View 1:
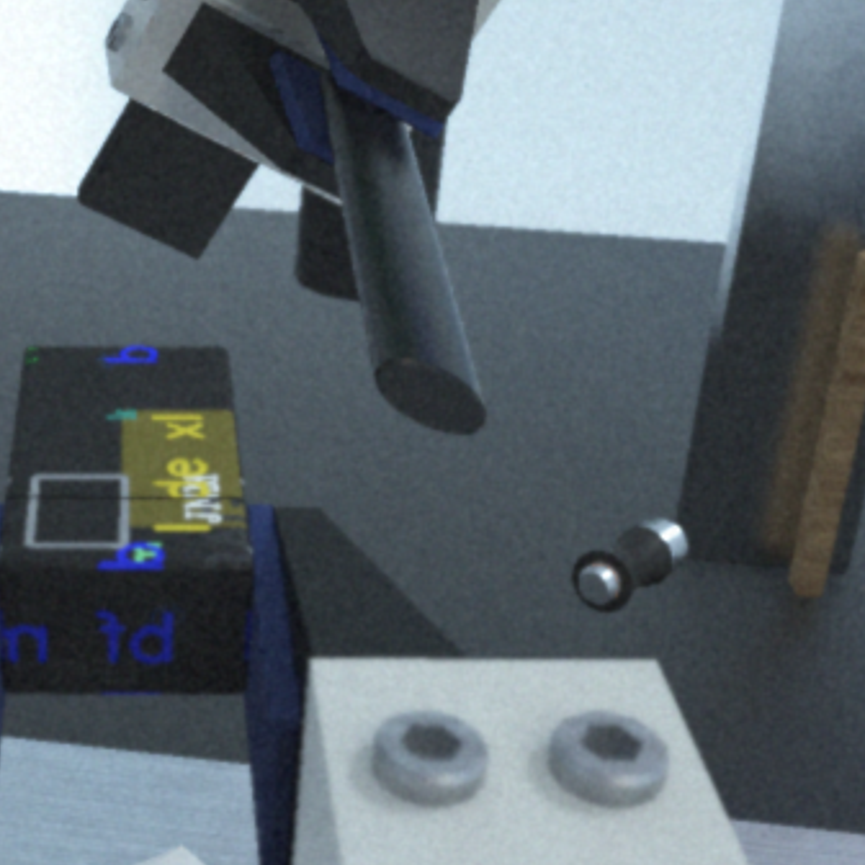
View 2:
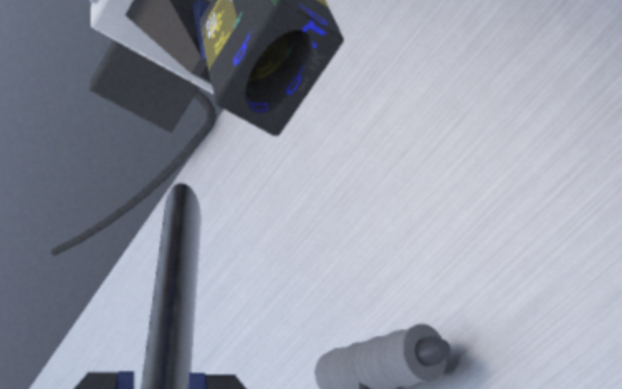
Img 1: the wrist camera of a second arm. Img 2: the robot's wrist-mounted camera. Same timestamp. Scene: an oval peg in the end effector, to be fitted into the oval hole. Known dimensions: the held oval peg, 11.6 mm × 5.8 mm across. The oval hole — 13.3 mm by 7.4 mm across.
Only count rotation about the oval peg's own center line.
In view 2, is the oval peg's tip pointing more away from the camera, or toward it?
Away

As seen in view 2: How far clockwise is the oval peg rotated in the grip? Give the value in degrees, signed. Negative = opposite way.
-4.4

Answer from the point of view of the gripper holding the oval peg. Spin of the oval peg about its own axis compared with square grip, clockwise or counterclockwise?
Counterclockwise

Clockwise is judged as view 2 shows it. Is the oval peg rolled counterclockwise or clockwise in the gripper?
Counterclockwise

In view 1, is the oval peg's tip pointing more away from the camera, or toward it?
Toward
